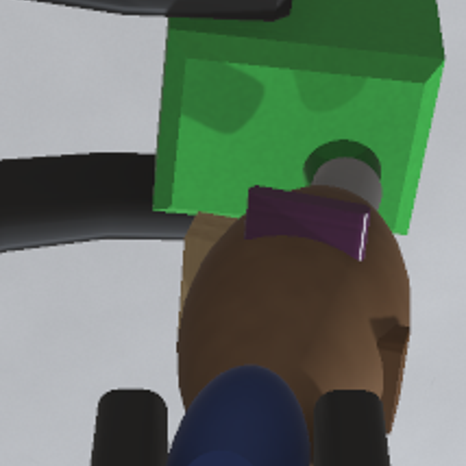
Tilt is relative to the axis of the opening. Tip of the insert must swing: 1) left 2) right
1

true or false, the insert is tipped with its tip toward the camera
false

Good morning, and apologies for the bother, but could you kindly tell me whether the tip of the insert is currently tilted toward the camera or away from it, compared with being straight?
Away

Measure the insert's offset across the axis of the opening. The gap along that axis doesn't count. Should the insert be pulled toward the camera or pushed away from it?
pushed
